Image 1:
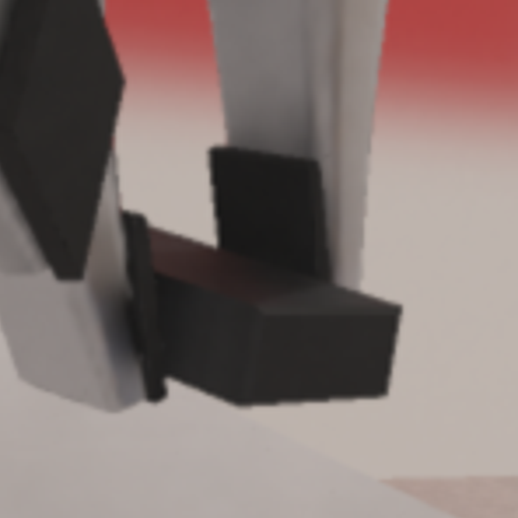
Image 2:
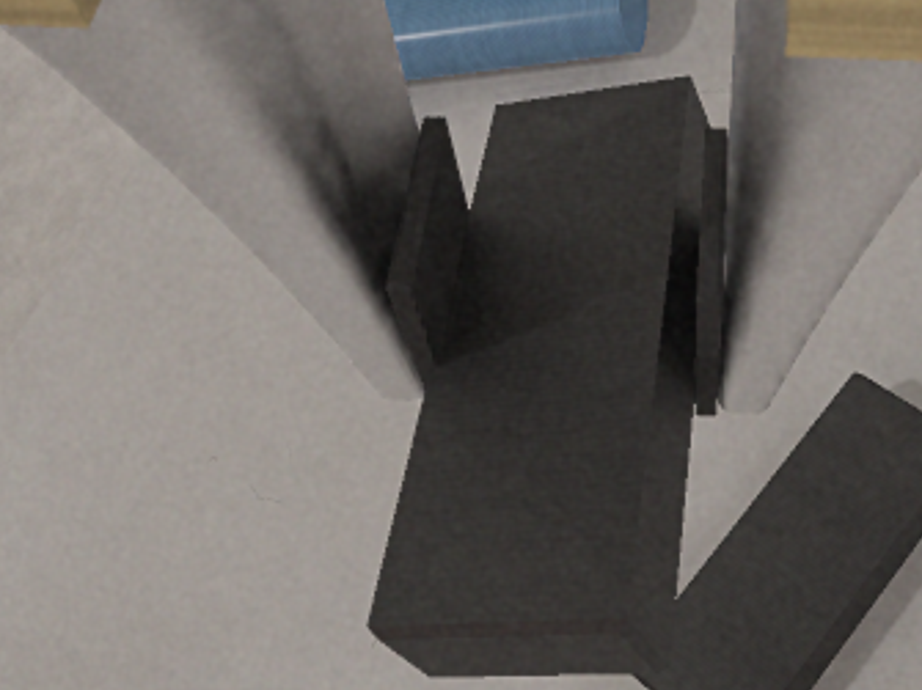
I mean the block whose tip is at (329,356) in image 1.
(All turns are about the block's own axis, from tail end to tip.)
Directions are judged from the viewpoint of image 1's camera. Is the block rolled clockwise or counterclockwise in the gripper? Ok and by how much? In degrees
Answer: 16.9° clockwise
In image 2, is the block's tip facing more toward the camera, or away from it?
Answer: away
